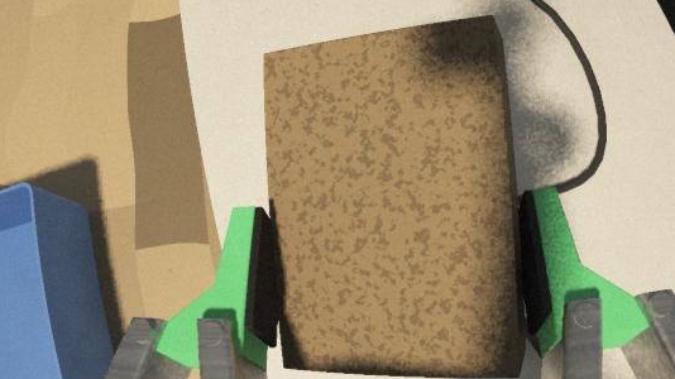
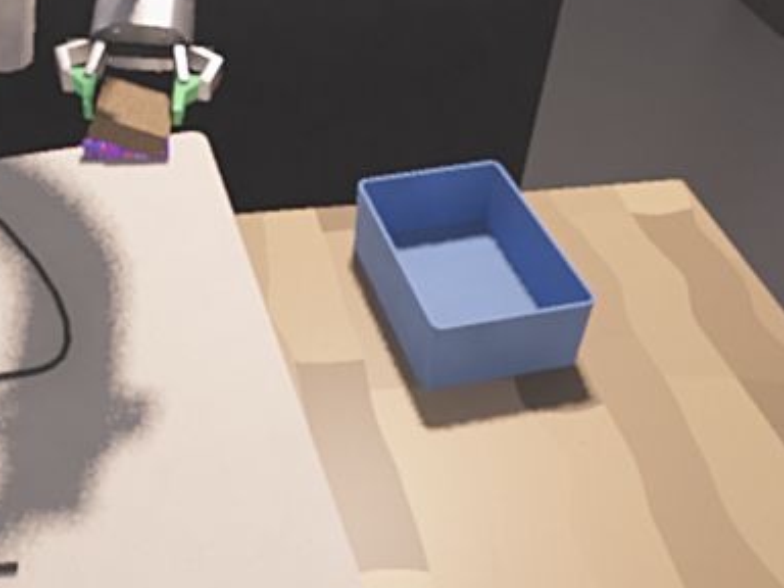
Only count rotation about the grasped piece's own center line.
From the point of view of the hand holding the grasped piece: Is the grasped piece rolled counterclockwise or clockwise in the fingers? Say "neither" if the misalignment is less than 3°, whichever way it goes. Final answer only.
counterclockwise
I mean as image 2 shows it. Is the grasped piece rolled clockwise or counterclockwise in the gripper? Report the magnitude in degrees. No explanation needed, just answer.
15° clockwise
